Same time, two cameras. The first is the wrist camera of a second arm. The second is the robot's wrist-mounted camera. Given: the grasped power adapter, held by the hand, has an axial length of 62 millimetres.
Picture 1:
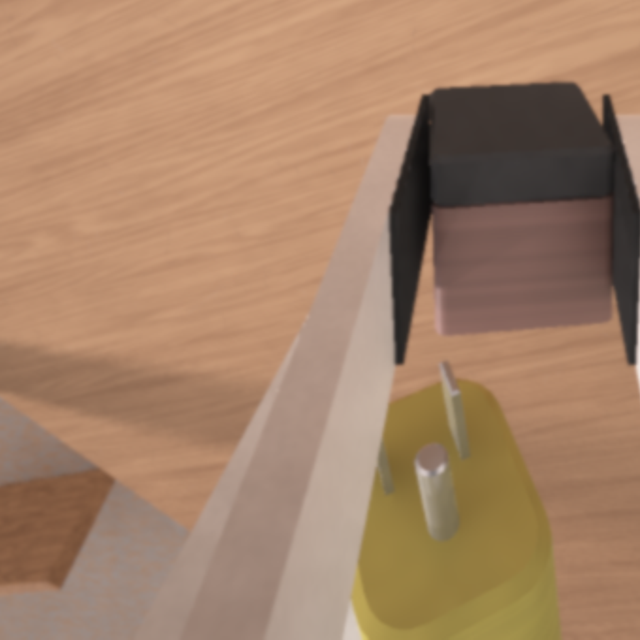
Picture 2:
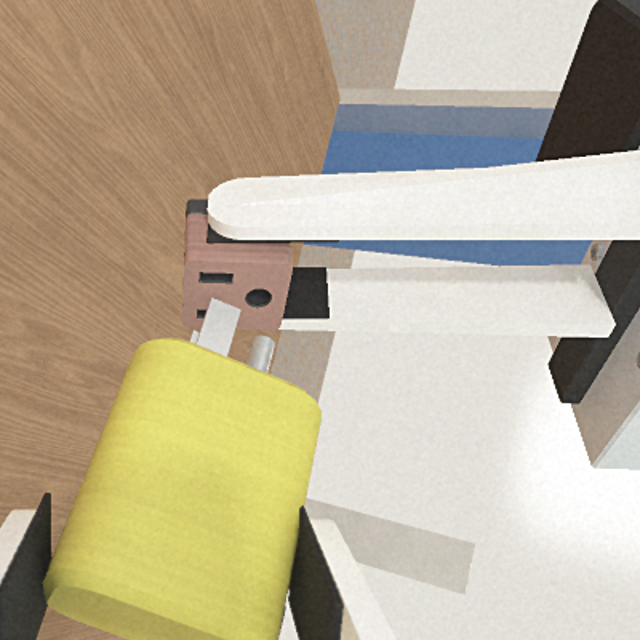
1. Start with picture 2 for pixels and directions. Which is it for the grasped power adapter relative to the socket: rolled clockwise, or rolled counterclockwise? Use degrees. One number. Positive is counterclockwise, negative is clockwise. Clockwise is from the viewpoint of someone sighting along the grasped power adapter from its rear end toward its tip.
-16

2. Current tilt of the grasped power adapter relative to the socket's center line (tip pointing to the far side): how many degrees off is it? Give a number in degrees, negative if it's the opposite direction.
-4

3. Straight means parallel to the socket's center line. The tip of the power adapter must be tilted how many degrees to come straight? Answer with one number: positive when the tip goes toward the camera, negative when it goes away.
-4°

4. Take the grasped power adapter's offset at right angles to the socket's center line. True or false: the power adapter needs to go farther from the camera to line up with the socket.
True

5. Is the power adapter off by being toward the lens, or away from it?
Toward the lens, 14.4 mm.
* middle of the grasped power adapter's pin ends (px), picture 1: (419, 421)
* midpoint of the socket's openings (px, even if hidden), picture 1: (515, 272)
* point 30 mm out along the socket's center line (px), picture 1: (516, 454)
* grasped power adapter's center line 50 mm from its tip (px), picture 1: (455, 606)
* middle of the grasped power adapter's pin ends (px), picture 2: (238, 330)
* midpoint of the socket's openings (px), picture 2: (234, 297)
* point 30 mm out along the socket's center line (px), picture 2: (238, 394)
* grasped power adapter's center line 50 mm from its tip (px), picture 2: (170, 557)
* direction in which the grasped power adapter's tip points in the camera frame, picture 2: [0.27, -0.81, 0.52]
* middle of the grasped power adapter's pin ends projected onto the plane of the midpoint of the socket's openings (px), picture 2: (235, 253)
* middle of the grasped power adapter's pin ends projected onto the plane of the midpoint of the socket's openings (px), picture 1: (414, 274)
